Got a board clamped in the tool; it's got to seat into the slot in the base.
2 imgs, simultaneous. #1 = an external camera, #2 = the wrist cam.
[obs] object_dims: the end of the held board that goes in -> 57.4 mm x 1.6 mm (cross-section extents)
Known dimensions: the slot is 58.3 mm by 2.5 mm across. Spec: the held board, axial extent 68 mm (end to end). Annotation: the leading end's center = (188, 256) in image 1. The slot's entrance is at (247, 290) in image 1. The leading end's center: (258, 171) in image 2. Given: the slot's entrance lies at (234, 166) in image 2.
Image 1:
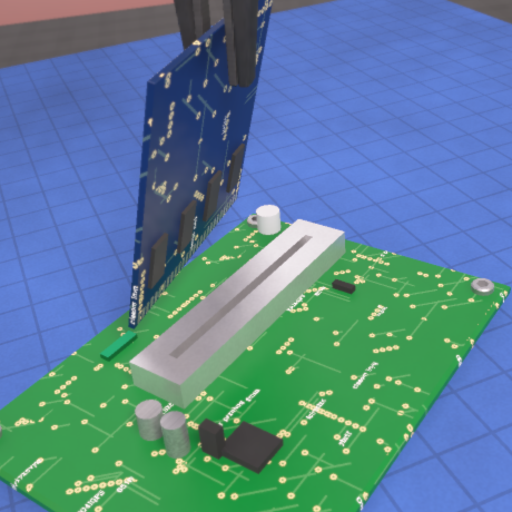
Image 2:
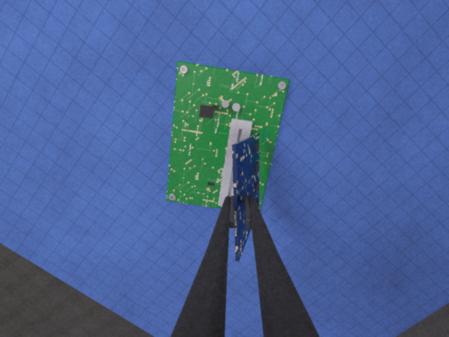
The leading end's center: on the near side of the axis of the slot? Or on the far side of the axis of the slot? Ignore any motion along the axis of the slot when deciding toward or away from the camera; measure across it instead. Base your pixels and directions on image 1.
far side

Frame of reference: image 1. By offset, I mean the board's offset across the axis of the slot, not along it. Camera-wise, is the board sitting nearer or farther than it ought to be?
farther

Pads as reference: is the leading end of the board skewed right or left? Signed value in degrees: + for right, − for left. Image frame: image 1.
-15

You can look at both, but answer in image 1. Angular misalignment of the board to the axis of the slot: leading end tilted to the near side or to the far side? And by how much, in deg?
far side, 13°

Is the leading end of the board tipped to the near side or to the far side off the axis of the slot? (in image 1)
far side

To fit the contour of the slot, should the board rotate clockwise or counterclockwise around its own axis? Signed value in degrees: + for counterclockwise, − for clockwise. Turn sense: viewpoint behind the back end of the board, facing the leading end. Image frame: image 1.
-12

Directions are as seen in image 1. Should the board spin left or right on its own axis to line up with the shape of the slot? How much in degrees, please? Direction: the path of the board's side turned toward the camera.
left, 12°

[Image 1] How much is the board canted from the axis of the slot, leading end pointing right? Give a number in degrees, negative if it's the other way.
-12

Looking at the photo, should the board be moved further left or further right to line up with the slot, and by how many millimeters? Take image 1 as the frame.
Further right, 14 mm

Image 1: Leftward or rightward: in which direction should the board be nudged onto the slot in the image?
Rightward
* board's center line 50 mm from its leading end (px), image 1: (210, 97)
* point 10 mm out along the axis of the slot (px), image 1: (244, 257)
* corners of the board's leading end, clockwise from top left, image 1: (230, 198), (235, 200), (135, 327), (130, 324)
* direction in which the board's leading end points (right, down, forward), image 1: [-0.15, 0.77, 0.62]
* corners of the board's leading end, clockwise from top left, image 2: (257, 134), (259, 134), (259, 205), (257, 205)
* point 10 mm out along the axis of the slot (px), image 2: (234, 170)
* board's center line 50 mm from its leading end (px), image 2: (244, 193)
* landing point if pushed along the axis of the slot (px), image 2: (257, 169)
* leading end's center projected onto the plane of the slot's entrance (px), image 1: (190, 270)

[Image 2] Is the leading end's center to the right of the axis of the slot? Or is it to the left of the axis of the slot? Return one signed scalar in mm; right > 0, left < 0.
17
